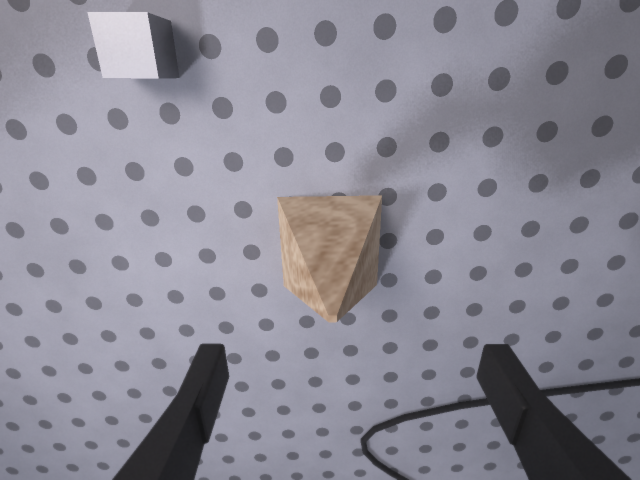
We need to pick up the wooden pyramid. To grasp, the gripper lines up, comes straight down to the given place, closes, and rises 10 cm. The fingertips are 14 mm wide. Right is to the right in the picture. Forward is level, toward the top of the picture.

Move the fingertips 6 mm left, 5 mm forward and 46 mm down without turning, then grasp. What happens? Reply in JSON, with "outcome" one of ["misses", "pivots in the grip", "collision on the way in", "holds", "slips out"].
{"outcome": "holds"}

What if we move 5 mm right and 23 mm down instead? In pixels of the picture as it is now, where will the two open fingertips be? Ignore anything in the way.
(253, 319) and (468, 319)

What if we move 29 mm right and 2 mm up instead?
(306, 365) and (563, 365)

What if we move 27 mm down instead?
(242, 315) and (454, 314)

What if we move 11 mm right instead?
(257, 361) and (509, 361)

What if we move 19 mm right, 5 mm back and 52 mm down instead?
(291, 291) and (472, 291)

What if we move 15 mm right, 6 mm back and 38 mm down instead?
(280, 310) and (476, 310)

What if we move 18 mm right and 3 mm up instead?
(275, 367) and (534, 367)

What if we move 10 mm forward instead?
(224, 337) and (485, 337)
